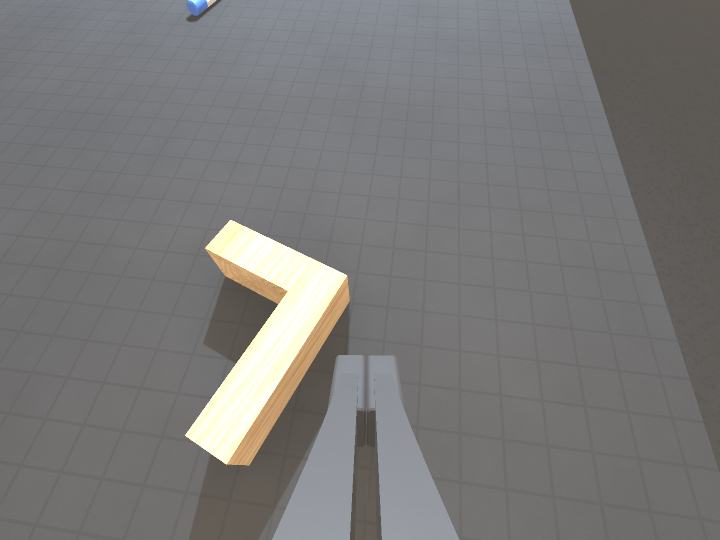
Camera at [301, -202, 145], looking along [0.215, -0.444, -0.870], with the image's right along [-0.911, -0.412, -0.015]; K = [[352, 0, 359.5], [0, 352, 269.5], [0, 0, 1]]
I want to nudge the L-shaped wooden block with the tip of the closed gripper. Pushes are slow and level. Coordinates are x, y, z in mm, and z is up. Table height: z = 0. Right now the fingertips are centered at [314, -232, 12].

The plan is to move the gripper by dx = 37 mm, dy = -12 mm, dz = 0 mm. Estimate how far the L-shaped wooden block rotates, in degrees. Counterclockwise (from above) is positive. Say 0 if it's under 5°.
19

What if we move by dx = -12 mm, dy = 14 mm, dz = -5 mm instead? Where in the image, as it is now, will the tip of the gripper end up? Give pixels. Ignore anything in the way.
[381, 425]

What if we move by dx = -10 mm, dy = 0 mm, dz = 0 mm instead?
[390, 381]

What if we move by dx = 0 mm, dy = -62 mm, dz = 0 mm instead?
[421, 244]

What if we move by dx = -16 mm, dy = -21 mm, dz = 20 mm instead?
[433, 318]
